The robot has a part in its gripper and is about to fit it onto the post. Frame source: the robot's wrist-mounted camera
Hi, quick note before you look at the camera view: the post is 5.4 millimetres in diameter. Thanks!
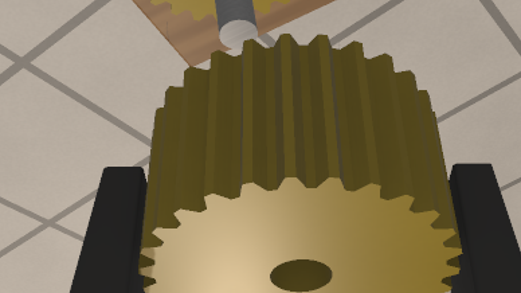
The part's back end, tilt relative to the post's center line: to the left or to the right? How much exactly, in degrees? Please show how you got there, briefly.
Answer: Leading end at x=295, y=140
20 mm back along its center line: x=301, y=275
If it were straight, that would be at x=320, y=275
The difference has a component of 18.9 px to the left
At about 8.93 px/mm, that's 18.9 / 8.93 = 2.1 mm
Its back end leans asin(2.1 / 20) = 6° that way, so its leading end points to the right
Answer: 6 degrees left
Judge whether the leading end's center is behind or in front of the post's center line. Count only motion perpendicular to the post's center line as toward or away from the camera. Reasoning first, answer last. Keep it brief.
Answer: Leading end at x=295, y=140, post at x=238, y=34
Gap along the axis ≈ 18.6 mm
Pushed straight on, it lands at x=276, y=40
Its miss has a component of 11.8 px away from the viewer
Scale that way ≈ 5.33 px/mm
Offset = 11.8 / 5.33 = 2.2 mm
Answer: behind
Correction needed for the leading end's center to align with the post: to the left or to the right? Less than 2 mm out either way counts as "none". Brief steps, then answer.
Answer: Leading end at x=295, y=140, post at x=238, y=34
Gap along the axis ≈ 18.6 mm
Pushed straight on, it lands at x=276, y=40
Its miss has a component of 36.6 px to the right
Scale that way ≈ 7.12 px/mm
Offset = 36.6 / 7.12 = 5.1 mm
Answer: left
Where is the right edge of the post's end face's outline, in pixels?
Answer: x=257, y=31
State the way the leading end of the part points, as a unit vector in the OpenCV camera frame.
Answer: [-0.04, -0.78, 0.62]
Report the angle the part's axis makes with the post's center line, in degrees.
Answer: 6
